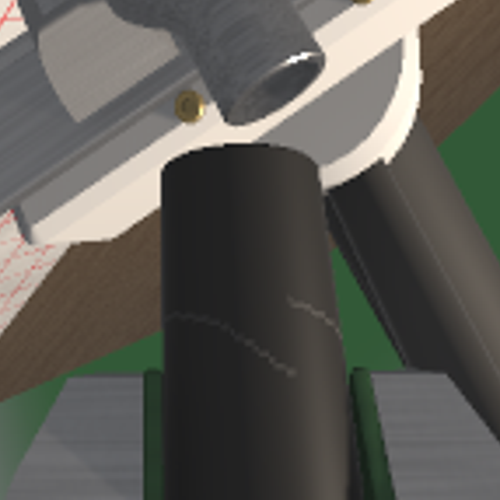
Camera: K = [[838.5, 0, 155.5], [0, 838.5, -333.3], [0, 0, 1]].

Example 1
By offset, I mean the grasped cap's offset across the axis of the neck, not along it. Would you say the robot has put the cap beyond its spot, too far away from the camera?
Yes
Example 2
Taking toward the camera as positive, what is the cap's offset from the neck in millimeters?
-2.8 mm
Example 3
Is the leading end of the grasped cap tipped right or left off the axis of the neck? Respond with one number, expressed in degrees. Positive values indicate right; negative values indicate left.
25
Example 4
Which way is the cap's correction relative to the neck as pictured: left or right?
Right
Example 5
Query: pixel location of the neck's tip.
x=277, y=91
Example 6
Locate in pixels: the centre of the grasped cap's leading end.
x=239, y=170
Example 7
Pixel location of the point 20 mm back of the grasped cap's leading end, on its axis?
x=258, y=436
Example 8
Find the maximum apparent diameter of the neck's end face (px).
121 px
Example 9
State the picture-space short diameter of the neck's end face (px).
37 px
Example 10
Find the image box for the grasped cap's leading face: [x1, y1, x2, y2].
[160, 141, 318, 195]
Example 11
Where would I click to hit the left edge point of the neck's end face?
x=226, y=124
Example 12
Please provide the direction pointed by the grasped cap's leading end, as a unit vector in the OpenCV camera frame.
[-0.01, -0.67, 0.74]
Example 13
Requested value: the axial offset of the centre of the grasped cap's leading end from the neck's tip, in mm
3.5 mm
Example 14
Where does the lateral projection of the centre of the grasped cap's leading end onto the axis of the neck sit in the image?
x=296, y=124
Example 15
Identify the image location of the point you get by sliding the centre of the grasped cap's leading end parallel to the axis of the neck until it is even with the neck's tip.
x=222, y=136
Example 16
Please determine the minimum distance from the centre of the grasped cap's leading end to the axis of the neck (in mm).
7.7 mm
